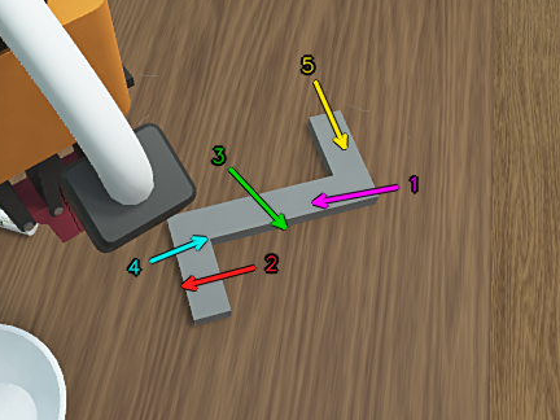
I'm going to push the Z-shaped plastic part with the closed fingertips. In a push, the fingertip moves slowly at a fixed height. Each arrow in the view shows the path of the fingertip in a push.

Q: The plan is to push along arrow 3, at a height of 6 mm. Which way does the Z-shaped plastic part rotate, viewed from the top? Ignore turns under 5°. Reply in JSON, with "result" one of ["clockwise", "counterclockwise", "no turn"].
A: {"result": "counterclockwise"}
